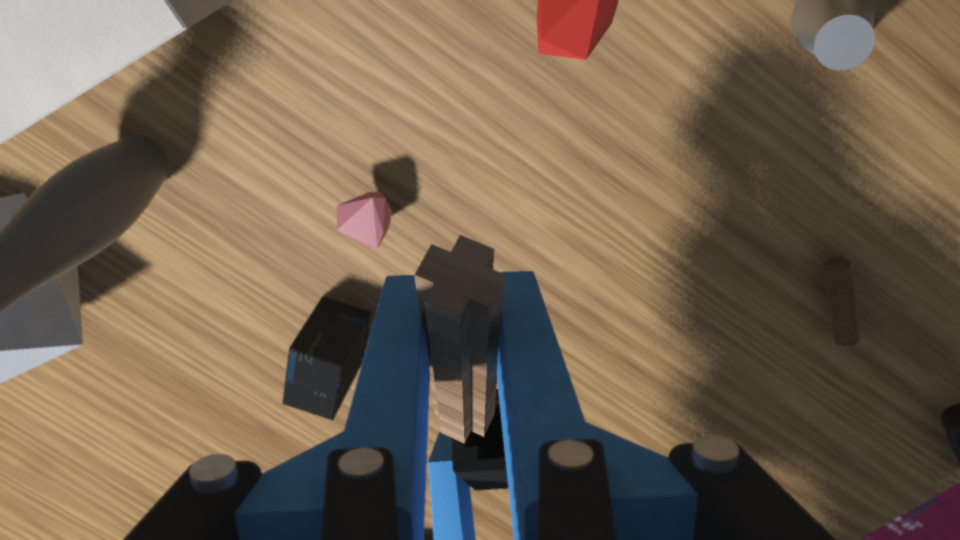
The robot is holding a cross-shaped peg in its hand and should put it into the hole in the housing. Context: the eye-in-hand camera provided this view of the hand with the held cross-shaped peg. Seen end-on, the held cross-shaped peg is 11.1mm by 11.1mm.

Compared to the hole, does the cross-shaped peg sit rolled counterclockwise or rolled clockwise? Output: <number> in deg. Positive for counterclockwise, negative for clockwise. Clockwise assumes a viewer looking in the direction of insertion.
-27.1
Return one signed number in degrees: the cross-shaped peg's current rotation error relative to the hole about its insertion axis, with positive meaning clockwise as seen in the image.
27.1
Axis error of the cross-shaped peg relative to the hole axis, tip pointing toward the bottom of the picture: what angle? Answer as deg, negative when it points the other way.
4.9
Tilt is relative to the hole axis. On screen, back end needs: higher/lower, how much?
Lower, 4.9°
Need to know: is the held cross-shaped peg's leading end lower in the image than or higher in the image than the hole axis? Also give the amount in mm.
0.4 mm lower
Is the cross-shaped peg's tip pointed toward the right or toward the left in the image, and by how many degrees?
Toward the left, 7.6°
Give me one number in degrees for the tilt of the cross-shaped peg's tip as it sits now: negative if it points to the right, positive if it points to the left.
+7.6°
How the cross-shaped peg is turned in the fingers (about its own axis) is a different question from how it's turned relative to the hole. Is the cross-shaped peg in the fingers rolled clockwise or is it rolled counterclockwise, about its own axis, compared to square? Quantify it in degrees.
27.1° clockwise
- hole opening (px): (491,429)
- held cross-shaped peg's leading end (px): (464,413)
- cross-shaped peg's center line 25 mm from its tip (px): (463,374)
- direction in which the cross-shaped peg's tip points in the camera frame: [-0.01, 0.44, 0.90]
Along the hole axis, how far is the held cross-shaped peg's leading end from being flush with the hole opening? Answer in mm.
Hard to tell when looking along the axis: about 4 to 24 mm. A side view would settle it.
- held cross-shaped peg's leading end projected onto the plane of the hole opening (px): (477,431)
